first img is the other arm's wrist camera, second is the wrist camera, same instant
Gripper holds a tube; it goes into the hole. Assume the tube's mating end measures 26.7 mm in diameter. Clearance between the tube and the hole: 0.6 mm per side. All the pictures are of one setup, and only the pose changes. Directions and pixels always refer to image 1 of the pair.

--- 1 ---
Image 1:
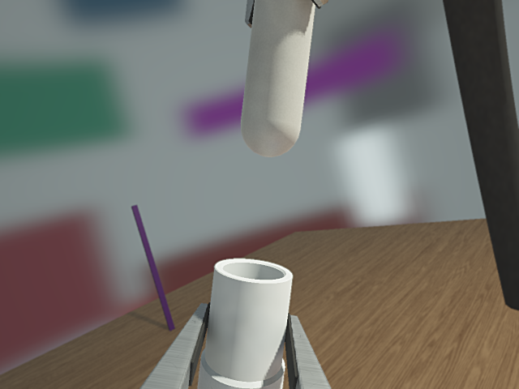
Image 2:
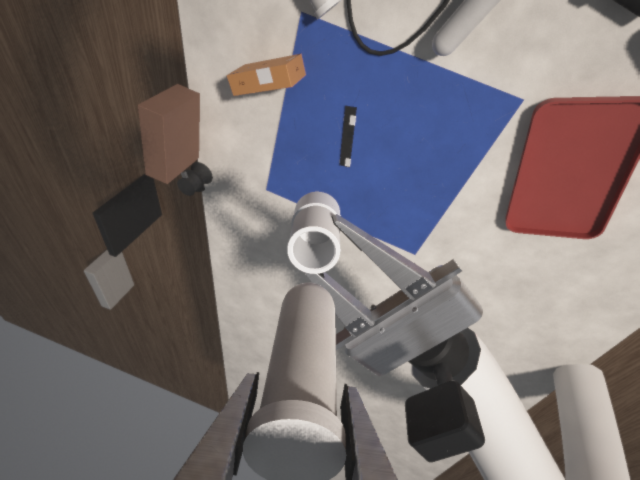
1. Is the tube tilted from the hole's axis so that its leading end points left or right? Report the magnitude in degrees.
0 deg
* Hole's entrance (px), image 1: (253, 269)
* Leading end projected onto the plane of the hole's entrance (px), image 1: (253, 269)

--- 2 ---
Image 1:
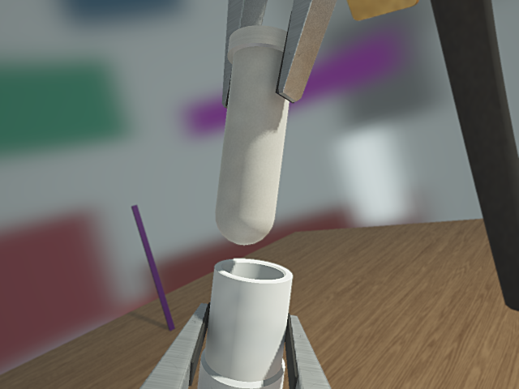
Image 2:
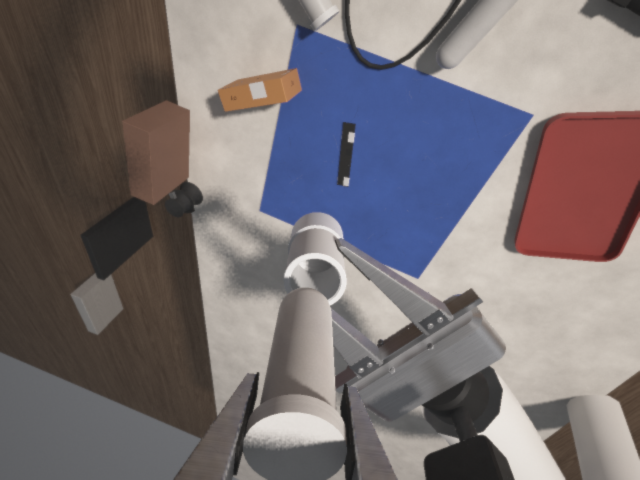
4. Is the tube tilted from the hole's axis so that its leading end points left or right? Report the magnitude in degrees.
0 deg
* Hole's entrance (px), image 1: (253, 269)
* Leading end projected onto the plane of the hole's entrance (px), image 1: (238, 267)

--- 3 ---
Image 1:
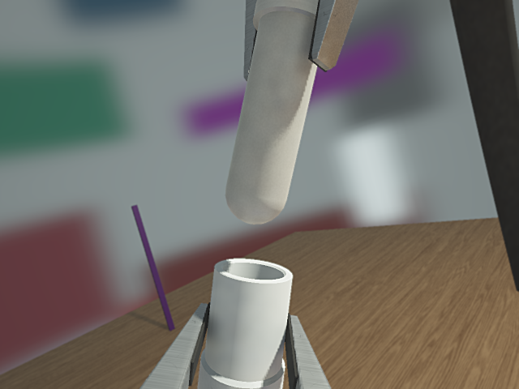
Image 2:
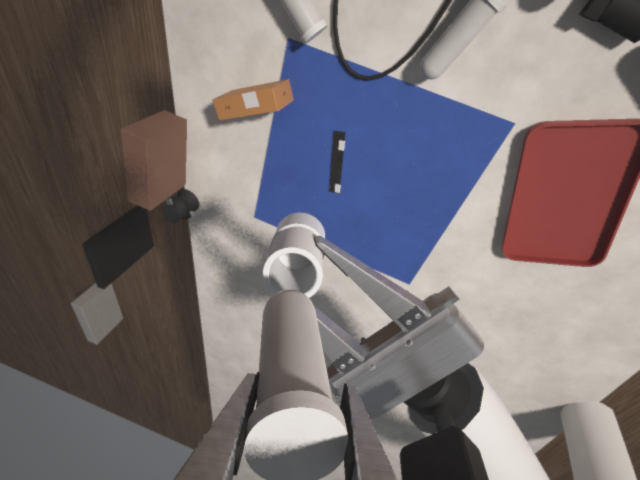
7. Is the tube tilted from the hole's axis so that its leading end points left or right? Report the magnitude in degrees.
6 deg left
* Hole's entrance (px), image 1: (253, 269)
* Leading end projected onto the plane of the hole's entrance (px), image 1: (244, 270)
